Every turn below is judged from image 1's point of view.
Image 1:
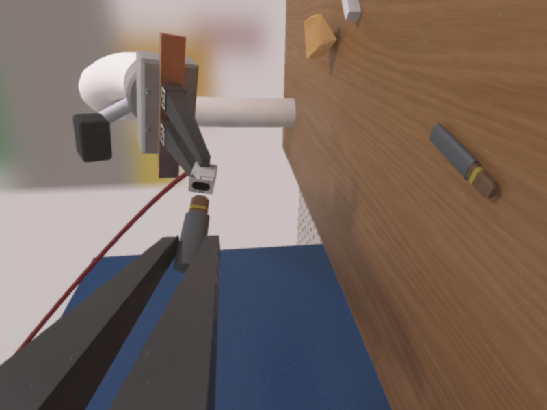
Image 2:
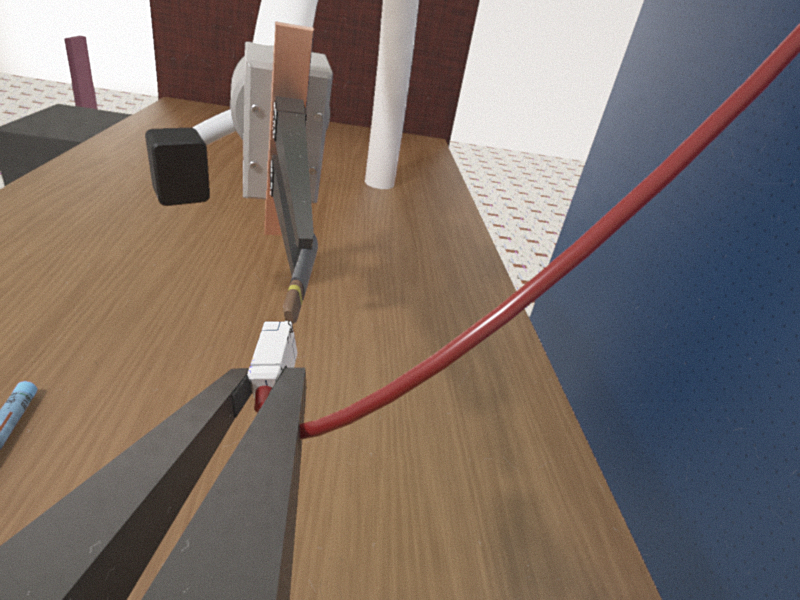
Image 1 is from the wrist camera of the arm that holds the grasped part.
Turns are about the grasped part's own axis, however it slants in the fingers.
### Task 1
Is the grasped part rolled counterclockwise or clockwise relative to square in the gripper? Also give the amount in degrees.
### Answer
Clockwise, 14°
